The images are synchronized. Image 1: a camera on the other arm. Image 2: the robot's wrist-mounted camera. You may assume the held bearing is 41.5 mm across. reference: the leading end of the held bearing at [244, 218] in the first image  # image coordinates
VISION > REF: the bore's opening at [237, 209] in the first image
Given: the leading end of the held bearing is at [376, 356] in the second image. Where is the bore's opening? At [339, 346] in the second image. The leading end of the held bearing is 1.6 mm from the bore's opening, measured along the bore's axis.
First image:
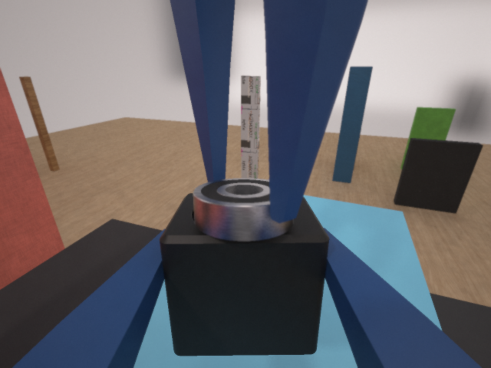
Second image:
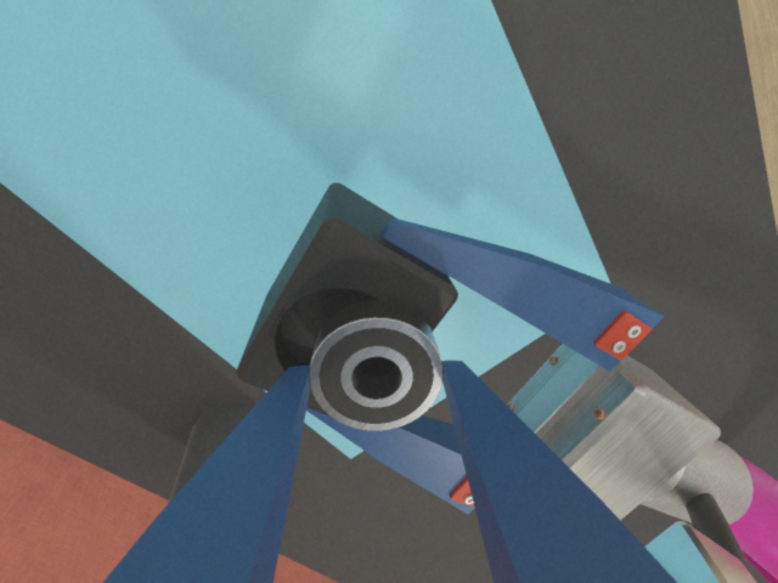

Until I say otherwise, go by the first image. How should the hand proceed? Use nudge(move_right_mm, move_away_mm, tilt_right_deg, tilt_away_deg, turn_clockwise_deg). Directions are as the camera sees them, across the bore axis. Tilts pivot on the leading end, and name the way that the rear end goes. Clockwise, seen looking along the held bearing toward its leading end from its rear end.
nudge(-3.1, 12.2, -1, -4, 0)
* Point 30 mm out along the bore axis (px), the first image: [236, 146]
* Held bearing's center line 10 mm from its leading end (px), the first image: [244, 195]
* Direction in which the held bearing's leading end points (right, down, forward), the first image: [0.00, 0.97, 0.25]
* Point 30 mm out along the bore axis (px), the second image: [338, 407]
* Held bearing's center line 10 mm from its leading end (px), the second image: [376, 373]
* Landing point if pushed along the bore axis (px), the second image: [375, 353]
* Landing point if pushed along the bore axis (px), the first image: [244, 221]

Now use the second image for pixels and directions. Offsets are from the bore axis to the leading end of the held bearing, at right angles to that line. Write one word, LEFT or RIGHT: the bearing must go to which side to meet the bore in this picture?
LEFT

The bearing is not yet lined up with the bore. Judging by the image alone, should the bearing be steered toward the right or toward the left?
Toward the left

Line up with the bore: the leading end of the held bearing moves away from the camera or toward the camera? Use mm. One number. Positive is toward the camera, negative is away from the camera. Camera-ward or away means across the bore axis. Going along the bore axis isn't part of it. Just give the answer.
+4.0

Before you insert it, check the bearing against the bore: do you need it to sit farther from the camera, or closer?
Closer
